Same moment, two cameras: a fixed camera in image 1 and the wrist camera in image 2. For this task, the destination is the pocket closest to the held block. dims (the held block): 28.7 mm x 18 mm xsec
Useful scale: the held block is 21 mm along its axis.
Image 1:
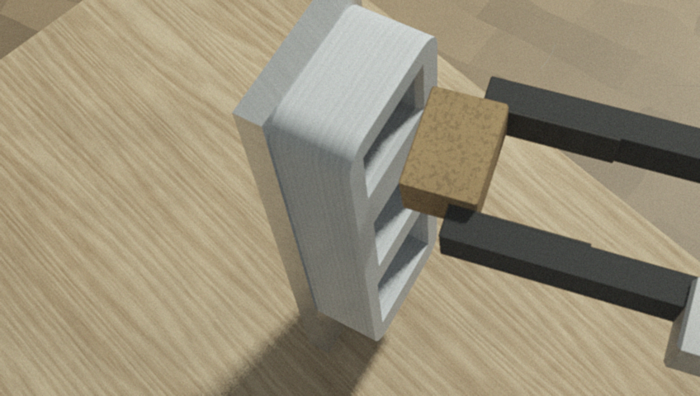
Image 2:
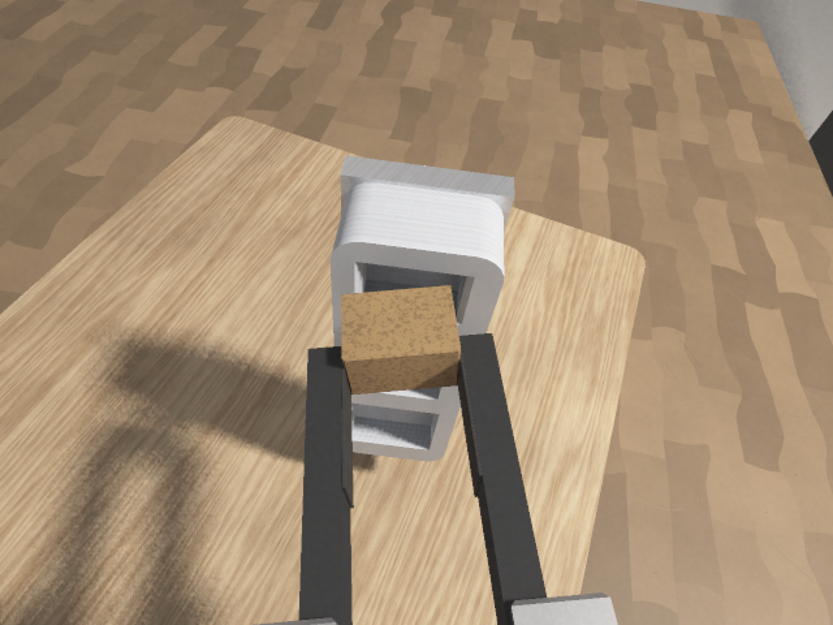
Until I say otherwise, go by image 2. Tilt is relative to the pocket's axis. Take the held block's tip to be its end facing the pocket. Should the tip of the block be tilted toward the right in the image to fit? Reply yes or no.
yes
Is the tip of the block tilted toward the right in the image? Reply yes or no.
no
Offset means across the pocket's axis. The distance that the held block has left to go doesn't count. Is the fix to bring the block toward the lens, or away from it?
Away from the lens, 3.4 mm.
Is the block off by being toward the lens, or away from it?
Toward the lens, 3.4 mm.
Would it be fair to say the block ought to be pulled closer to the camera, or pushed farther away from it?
pushed
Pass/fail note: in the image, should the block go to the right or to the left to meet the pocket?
To the right
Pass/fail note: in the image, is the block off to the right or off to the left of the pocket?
Off to the left
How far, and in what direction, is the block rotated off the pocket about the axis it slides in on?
7 degrees counterclockwise
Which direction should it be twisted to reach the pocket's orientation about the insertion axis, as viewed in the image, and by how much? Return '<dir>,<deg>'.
clockwise,7
